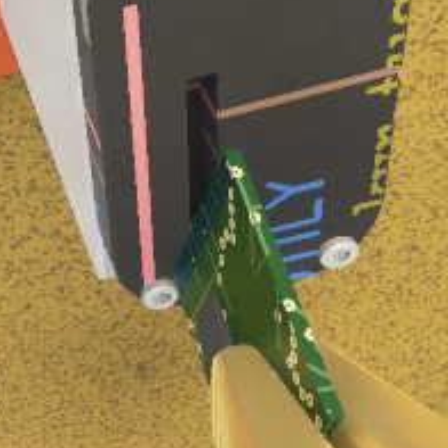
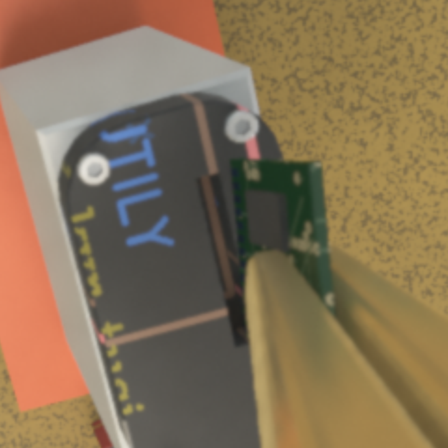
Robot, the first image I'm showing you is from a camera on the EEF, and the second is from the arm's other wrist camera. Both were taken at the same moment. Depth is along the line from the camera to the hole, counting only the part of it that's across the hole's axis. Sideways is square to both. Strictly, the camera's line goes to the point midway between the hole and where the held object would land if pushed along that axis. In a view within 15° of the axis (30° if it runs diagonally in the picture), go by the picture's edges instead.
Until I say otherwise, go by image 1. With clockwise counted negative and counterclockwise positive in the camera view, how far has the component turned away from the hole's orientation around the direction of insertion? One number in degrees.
-10.3°
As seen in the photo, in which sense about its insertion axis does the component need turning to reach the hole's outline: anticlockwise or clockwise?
anticlockwise
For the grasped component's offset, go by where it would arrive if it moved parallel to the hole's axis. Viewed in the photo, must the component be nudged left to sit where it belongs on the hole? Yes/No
No
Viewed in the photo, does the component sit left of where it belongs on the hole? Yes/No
Yes
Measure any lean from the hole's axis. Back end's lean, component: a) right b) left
b
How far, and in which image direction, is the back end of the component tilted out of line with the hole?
4.2° to the left
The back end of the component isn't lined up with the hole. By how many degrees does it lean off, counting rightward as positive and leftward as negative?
-4.2°
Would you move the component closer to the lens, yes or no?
Yes
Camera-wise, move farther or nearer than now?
Nearer
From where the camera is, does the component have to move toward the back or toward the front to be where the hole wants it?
front
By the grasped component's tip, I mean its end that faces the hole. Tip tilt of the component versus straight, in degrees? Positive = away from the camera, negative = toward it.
-11.9°
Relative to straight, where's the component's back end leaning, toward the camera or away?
It's leaning away from the camera.
